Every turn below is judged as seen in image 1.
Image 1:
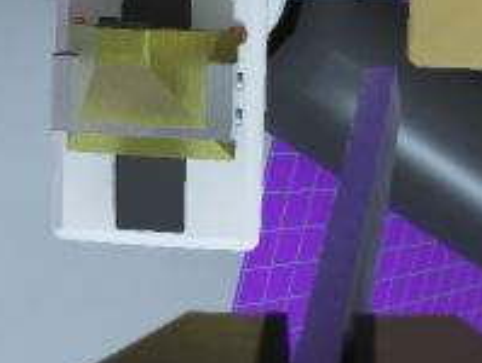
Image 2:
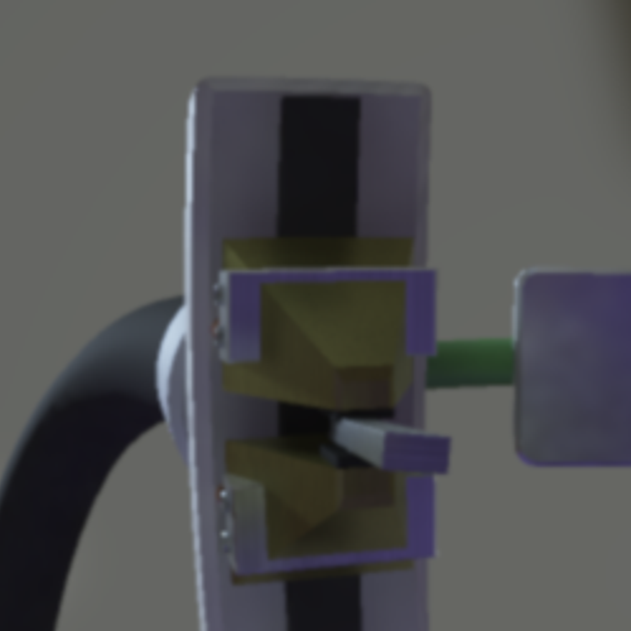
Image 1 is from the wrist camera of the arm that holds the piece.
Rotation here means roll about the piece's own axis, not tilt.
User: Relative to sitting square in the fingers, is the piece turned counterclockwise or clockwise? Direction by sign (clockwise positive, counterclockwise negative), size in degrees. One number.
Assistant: -7
